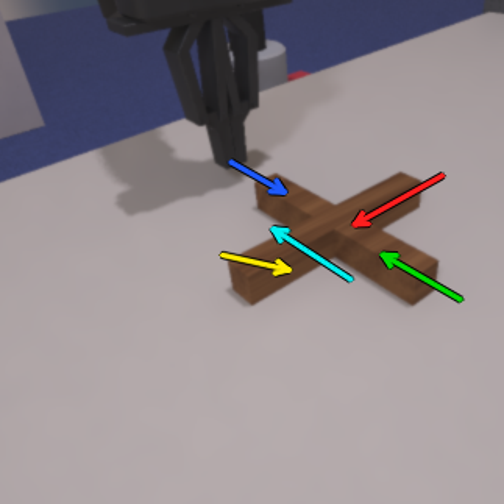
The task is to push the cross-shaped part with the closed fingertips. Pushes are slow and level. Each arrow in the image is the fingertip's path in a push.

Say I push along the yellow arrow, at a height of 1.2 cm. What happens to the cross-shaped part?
It slides, and turns counterclockwise by about 20° (seen from above).

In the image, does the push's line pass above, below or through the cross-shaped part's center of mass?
Below it

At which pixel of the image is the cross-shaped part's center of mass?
[335, 230]

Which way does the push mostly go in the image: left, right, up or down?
right
